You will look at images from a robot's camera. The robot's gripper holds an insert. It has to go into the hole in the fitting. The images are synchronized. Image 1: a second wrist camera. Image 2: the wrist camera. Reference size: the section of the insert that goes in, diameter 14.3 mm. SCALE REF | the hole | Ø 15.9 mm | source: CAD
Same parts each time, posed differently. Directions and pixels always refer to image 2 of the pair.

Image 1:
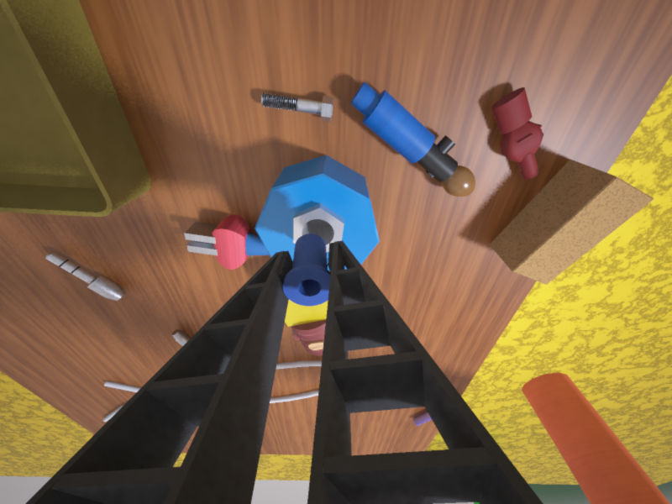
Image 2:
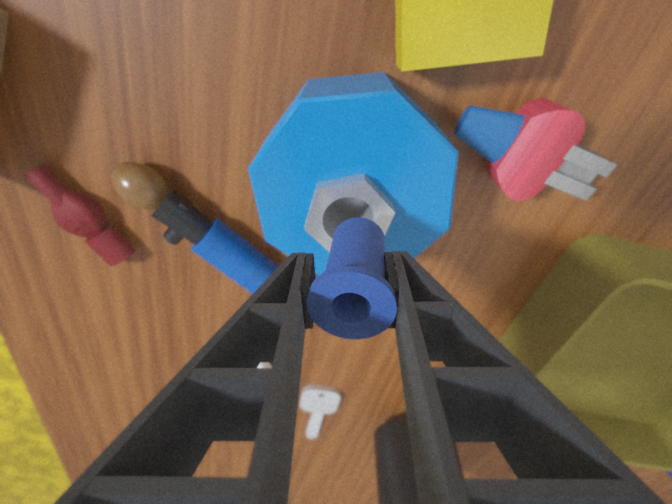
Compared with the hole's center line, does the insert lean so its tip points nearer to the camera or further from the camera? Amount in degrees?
1° further
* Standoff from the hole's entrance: 11 mm

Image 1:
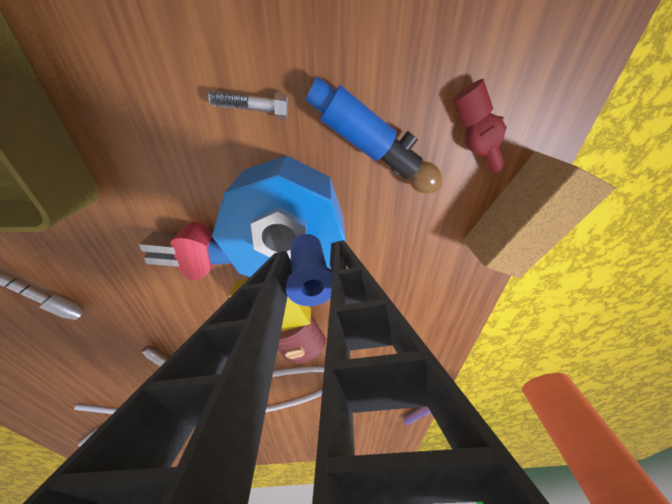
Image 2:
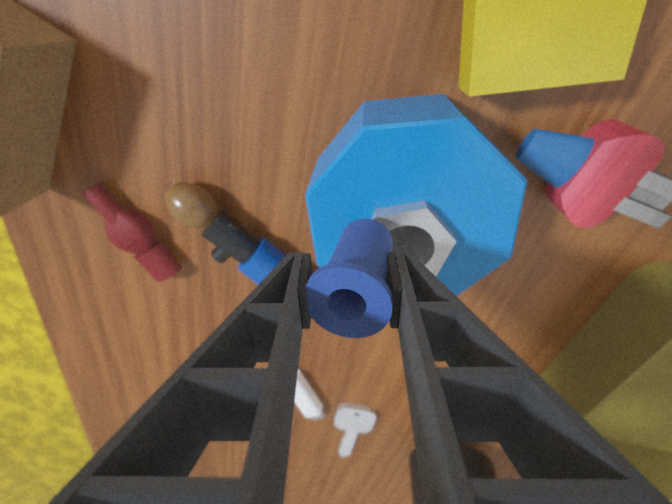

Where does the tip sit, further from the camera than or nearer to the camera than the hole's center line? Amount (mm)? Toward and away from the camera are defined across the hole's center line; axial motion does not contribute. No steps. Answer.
6 mm nearer

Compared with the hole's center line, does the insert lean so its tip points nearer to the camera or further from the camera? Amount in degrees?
3° further
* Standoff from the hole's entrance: 4 mm

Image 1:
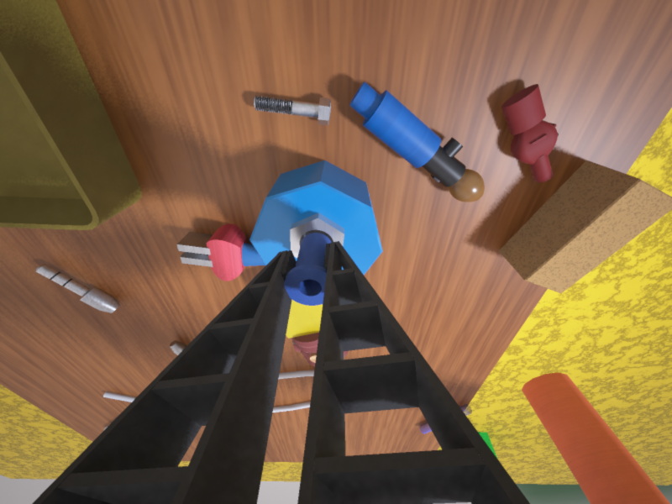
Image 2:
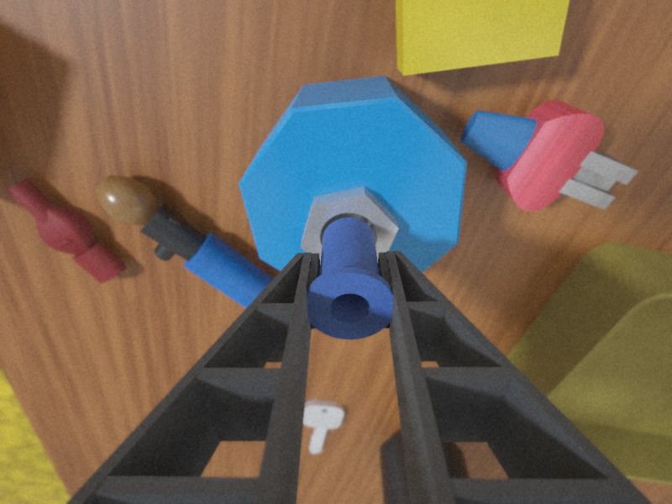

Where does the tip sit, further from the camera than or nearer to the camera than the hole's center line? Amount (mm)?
0 mm

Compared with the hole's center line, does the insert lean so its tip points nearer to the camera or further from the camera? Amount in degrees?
0°
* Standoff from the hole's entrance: 1 mm
